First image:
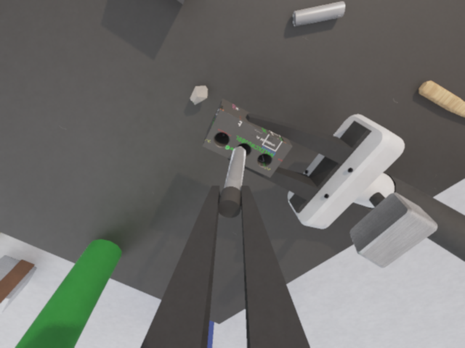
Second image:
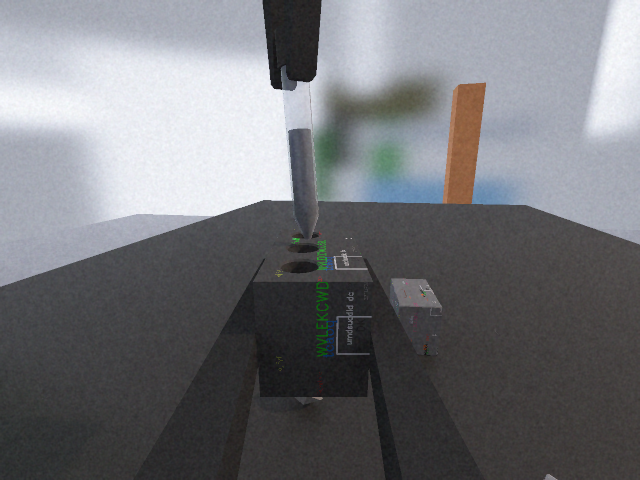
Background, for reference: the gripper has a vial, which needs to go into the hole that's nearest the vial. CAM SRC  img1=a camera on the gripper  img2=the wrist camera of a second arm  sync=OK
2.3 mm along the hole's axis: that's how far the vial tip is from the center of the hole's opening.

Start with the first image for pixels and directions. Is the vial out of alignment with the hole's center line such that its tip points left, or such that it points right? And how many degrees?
right, 6°
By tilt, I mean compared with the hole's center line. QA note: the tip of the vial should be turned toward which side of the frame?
Left
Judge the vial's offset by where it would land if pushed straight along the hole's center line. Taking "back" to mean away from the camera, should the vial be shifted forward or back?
back
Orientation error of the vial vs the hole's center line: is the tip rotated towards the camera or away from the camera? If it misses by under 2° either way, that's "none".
none
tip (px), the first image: [240, 147]
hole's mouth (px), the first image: [243, 150]
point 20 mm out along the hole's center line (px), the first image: [244, 162]
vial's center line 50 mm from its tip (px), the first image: [233, 183]
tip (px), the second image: [307, 238]
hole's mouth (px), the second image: [303, 247]
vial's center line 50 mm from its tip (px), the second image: [297, 102]
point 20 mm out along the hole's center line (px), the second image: [302, 194]
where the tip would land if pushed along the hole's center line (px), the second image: [307, 244]
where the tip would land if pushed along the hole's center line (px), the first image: [240, 146]
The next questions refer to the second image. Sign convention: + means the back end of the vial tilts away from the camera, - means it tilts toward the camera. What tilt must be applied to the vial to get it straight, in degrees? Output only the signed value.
-5
